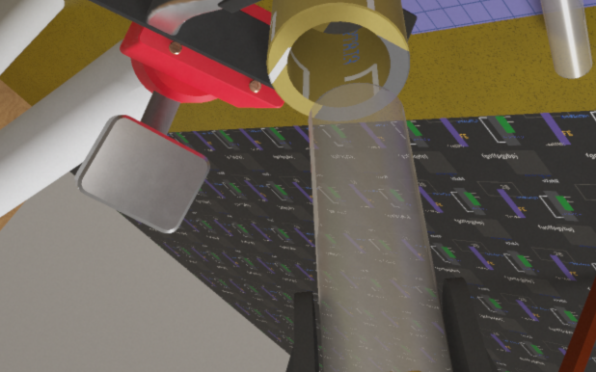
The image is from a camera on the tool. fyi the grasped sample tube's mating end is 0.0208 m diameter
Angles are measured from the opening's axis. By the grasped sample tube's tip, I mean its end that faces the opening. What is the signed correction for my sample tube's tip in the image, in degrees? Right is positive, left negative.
2.8°
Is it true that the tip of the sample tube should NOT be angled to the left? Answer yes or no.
yes
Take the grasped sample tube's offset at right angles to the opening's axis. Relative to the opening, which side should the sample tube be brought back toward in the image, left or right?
Left
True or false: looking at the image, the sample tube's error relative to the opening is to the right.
True
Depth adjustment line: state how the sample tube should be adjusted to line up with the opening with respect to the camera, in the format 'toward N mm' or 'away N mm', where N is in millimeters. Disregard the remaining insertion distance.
toward 3.8 mm
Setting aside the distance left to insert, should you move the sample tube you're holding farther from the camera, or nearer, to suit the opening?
Nearer
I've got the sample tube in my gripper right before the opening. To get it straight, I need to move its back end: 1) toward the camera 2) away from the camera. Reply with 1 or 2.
1
